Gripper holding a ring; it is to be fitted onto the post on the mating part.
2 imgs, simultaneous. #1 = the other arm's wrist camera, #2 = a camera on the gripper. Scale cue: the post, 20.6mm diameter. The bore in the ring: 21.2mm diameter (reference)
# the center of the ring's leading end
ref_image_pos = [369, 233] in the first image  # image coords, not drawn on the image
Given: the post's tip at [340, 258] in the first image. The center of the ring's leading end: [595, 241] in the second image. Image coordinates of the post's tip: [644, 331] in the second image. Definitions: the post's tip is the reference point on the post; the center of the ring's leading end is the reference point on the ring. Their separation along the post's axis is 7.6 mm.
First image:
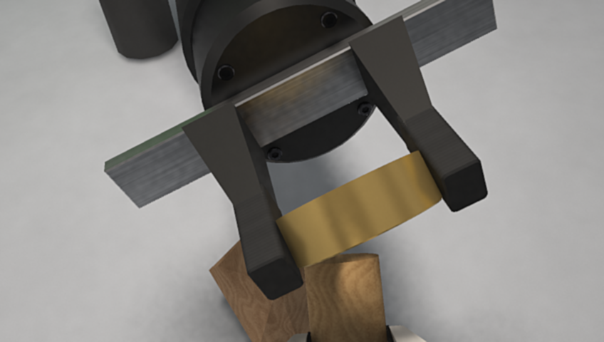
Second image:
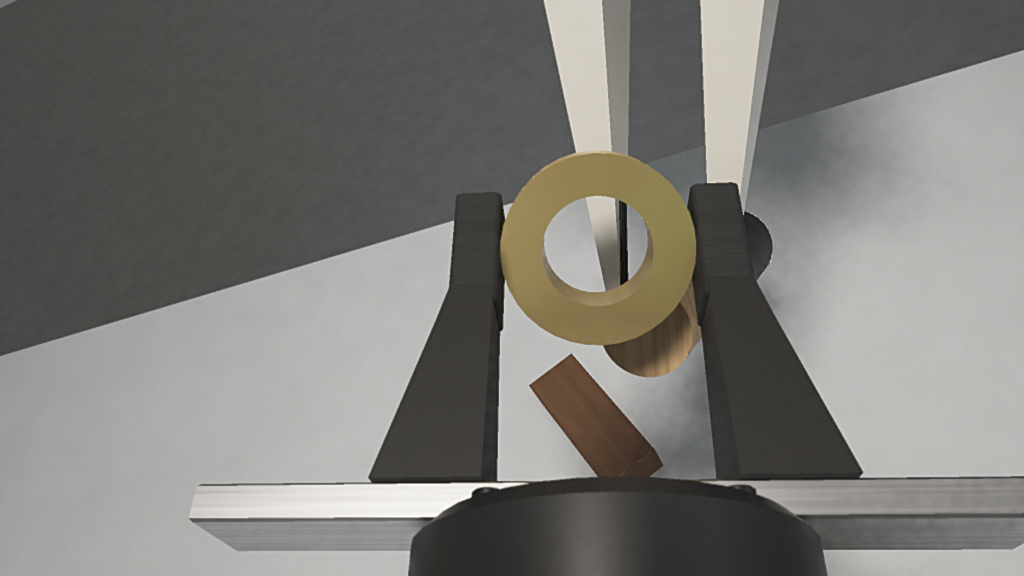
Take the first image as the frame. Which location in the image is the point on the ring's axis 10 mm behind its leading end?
[350, 194]
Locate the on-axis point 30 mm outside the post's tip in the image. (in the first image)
[329, 149]
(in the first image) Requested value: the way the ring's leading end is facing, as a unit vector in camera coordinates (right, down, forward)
[0.44, 0.89, -0.10]
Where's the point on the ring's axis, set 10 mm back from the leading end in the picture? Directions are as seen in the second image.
[597, 250]
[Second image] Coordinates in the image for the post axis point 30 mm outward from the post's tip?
[599, 374]
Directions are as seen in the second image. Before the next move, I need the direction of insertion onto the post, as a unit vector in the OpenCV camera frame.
[0.42, -0.22, 0.88]
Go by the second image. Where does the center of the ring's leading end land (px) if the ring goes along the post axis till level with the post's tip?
[607, 236]
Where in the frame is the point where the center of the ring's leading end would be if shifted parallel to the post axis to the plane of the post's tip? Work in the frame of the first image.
[373, 265]
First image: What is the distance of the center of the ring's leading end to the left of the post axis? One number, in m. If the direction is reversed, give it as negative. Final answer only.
-0.0078
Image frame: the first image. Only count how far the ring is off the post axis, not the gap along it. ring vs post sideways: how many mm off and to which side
7.8 mm, right
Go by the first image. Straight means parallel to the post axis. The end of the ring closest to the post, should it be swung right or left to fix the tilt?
It should be swung left.
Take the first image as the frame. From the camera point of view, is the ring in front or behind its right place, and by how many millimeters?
In front, 20.6 mm
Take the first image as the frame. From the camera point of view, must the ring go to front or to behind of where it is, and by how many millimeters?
To behind, 20.6 mm
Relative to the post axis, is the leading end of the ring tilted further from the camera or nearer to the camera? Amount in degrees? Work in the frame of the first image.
nearer, 1°
